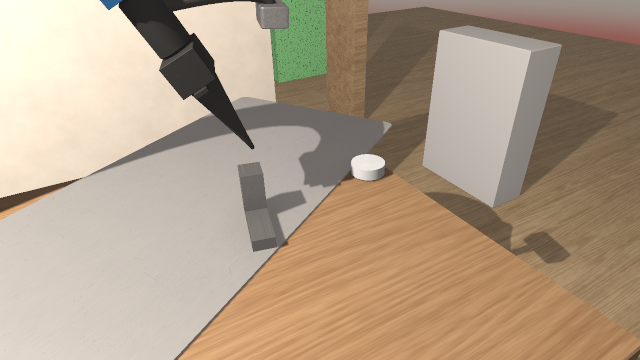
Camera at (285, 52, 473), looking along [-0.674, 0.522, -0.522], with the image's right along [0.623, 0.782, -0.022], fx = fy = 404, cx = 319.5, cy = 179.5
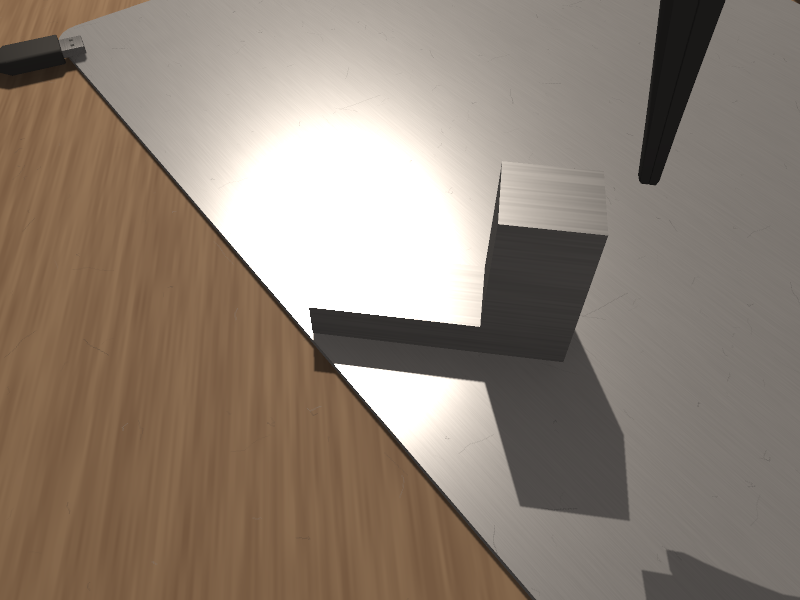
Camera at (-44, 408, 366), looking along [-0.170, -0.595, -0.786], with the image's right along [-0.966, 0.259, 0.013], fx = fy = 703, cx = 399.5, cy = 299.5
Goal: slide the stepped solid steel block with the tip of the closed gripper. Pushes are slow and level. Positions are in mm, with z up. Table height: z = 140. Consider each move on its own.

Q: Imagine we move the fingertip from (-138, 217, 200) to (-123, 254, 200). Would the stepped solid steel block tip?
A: Yes.

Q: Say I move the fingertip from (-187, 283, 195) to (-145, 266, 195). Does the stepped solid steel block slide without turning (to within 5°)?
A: Yes

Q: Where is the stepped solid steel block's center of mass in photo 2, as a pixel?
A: (489, 278)

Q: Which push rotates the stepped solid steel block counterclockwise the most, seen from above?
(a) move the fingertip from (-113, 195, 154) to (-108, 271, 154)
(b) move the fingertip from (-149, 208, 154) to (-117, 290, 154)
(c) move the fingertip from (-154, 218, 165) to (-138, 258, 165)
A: (a)

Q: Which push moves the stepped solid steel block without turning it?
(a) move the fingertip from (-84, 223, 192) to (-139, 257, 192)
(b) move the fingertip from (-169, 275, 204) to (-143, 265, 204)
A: (b)

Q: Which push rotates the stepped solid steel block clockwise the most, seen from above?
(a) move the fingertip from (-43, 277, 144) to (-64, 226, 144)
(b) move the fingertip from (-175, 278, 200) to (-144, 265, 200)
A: (a)
